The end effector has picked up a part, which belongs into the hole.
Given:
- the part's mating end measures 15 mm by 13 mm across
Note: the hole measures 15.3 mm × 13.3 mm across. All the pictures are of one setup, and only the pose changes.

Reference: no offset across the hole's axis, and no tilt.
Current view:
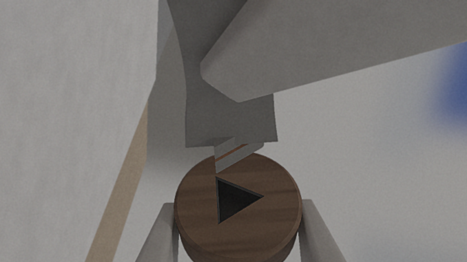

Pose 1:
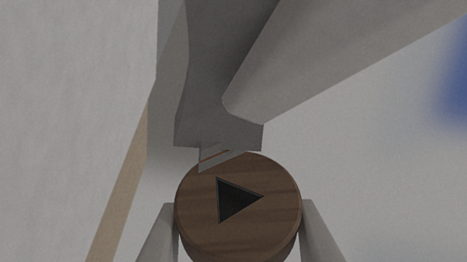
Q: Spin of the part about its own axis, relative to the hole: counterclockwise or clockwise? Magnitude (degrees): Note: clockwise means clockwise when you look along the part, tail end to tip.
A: clockwise, 3 degrees

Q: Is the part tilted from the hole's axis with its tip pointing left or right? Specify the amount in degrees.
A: left, 9 degrees

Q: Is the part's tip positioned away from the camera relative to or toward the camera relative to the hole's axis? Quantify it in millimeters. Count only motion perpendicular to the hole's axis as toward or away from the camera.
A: away, 3.0 mm

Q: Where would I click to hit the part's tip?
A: [214, 151]

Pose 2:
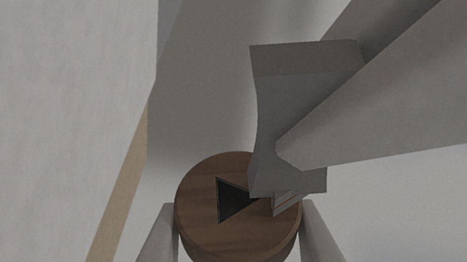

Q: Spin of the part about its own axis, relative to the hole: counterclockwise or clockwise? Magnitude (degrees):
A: 0 degrees

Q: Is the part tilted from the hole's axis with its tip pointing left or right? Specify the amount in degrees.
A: 0 degrees

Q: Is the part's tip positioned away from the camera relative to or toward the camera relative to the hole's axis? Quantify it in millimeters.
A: away, 2.1 mm

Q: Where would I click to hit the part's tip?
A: [283, 195]

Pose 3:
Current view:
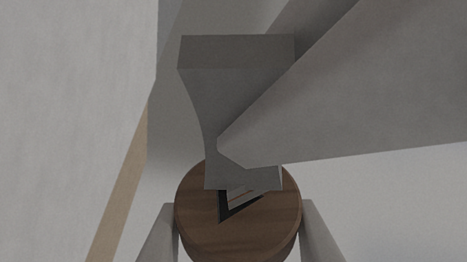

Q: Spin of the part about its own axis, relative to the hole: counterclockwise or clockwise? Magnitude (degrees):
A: clockwise, 6 degrees

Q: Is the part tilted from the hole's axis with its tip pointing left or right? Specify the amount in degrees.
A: right, 2 degrees

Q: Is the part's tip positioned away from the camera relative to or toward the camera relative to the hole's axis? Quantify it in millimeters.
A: away, 1.1 mm

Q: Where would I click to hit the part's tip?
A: [243, 189]

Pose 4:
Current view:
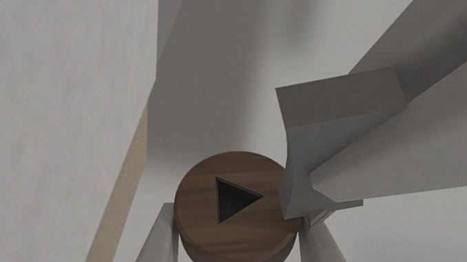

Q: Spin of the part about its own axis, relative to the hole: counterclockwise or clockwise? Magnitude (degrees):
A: counterclockwise, 4 degrees

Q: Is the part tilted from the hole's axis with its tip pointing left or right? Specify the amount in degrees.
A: right, 4 degrees

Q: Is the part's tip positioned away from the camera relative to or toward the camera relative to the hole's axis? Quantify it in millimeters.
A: toward, 0.2 mm

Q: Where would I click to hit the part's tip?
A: [317, 208]

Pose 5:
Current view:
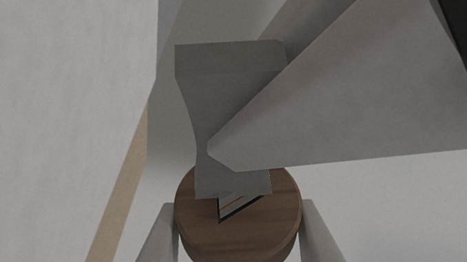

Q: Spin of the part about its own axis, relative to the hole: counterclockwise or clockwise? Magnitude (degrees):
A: 0 degrees

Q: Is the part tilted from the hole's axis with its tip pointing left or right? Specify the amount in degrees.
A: 0 degrees

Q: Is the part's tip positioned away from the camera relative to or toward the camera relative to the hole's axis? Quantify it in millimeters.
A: 0.0 mm

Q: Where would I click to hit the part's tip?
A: [232, 197]

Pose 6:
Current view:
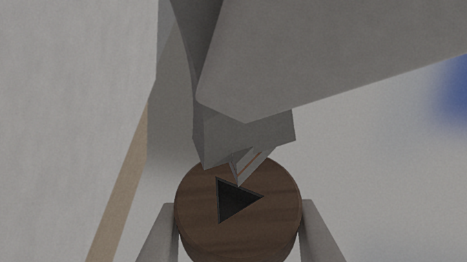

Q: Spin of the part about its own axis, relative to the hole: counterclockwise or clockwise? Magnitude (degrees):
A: counterclockwise, 15 degrees

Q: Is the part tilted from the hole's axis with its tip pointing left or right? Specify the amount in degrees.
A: right, 2 degrees

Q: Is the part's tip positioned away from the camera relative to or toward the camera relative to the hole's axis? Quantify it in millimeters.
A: toward, 5.1 mm

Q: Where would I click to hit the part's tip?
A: [244, 158]

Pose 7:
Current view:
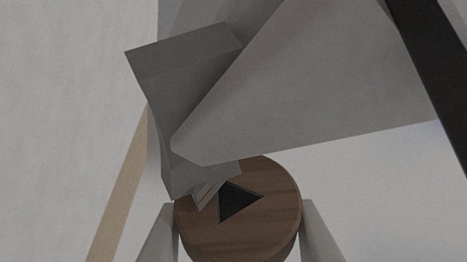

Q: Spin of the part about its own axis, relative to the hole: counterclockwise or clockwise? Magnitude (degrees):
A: counterclockwise, 20 degrees

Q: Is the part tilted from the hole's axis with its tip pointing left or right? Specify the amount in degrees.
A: 0 degrees

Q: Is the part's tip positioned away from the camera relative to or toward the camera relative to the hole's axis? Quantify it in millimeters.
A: away, 3.7 mm

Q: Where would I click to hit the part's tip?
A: [203, 188]
